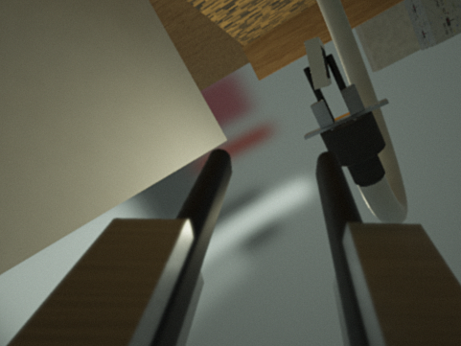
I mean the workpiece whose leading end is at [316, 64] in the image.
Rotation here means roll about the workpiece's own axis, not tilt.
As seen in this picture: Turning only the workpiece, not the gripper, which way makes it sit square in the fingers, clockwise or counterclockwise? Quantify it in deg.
Counterclockwise, 12°
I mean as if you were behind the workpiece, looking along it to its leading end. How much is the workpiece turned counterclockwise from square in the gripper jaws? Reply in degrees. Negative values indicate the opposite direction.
+12
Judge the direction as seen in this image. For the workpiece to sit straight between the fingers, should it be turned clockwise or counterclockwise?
Counterclockwise
